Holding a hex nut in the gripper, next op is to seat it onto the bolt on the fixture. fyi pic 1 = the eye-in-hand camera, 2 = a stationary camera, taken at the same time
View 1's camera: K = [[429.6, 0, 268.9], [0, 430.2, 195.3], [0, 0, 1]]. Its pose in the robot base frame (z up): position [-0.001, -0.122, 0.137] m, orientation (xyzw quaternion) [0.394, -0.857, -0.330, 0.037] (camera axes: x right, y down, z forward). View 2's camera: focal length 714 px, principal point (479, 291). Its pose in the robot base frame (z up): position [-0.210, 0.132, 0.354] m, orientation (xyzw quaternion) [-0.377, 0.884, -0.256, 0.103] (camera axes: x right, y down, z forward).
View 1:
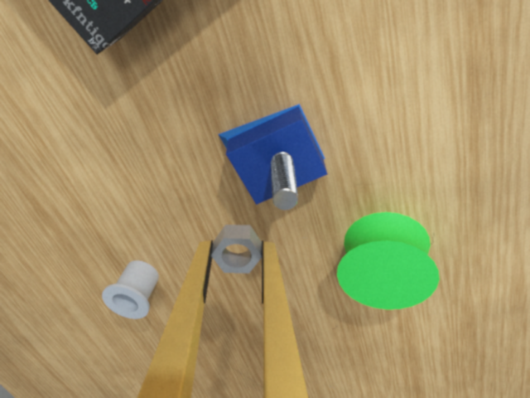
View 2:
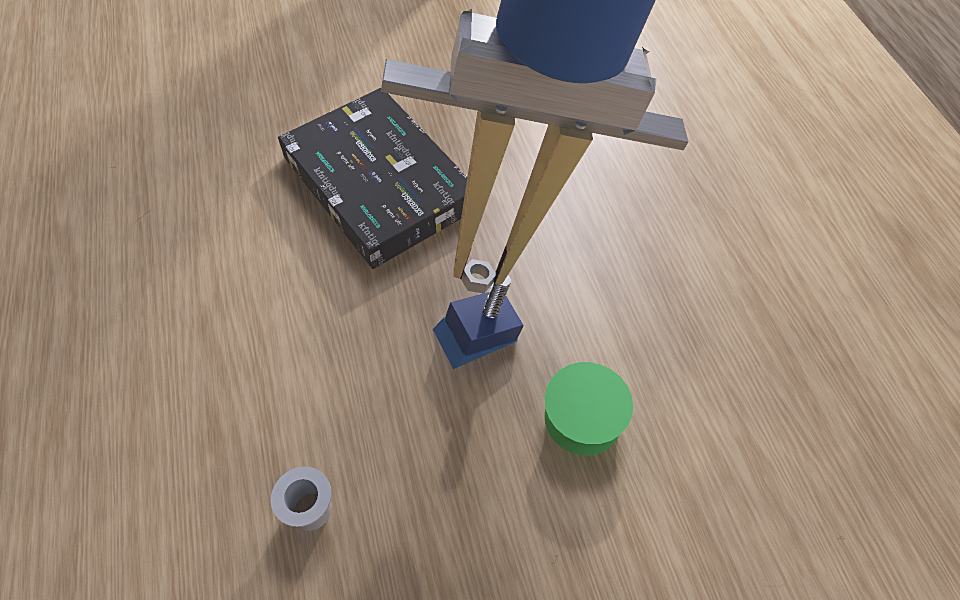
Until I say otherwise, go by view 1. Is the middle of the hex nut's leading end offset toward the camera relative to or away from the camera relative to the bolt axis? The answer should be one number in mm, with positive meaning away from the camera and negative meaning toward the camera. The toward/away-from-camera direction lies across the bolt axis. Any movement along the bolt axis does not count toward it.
12

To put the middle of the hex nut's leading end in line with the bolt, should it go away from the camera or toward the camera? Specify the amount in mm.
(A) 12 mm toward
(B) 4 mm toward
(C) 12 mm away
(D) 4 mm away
A

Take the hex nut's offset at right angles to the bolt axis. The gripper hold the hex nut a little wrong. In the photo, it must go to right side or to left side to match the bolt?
Right side

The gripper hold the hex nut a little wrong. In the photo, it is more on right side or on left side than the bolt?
Left side

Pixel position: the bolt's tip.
(285, 200)

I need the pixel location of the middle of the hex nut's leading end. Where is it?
(237, 241)

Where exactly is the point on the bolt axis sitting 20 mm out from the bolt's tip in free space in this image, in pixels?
(288, 230)

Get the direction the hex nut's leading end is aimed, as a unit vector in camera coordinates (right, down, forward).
[-0.01, -0.52, 0.85]

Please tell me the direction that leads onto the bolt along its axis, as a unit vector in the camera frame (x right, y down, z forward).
[-0.01, -0.52, 0.85]

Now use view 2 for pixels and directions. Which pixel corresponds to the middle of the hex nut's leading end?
(476, 281)

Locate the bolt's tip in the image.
(503, 279)

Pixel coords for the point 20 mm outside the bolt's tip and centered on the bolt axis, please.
(512, 257)

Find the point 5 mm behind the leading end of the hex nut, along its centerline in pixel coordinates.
(478, 275)

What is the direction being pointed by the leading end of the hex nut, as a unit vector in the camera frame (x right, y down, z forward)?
[-0.22, 0.60, 0.77]

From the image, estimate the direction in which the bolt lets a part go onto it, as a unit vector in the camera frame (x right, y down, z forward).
[-0.22, 0.60, 0.77]

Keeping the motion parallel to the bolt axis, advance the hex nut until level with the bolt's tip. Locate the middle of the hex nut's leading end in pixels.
(472, 292)

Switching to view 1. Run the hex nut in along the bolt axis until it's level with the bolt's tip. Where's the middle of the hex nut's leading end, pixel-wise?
(238, 226)

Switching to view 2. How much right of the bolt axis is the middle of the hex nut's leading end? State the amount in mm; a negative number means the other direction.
-14

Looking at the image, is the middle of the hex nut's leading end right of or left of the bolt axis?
Left
